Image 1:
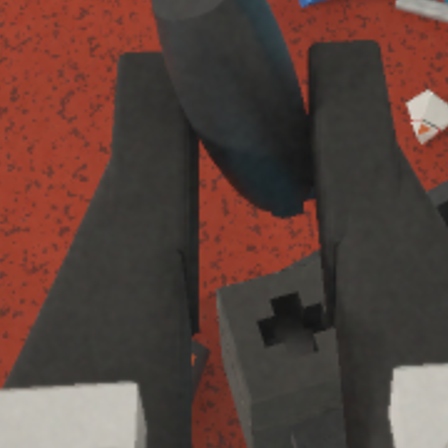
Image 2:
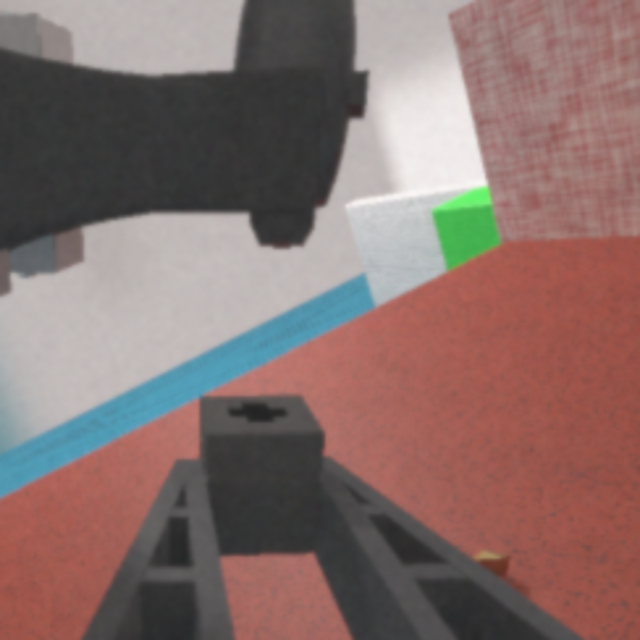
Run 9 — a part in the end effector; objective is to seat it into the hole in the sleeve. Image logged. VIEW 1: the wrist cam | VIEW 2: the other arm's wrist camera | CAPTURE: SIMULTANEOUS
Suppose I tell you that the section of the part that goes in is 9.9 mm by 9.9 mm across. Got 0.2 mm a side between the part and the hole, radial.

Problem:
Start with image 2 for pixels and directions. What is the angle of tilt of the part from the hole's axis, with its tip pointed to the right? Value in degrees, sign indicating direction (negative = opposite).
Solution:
-1
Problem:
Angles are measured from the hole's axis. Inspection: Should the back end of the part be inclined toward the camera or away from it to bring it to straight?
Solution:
The back end should be inclined 15° toward the camera.
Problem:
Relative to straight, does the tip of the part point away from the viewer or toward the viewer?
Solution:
toward
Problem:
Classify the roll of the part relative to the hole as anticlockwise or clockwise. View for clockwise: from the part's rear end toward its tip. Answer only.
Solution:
Clockwise
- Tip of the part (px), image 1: (291, 195)
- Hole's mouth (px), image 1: (293, 324)
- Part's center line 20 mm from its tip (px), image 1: (248, 100)
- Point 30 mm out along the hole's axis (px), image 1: (291, 202)
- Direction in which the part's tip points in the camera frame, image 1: [0.29, 0.72, 0.63]
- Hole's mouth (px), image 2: (257, 412)
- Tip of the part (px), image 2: (280, 245)
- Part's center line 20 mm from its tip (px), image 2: (290, 111)
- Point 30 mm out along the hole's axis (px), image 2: (265, 233)
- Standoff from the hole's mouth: 28 mm
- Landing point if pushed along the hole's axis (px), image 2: (272, 413)
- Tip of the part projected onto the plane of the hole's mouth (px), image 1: (293, 309)
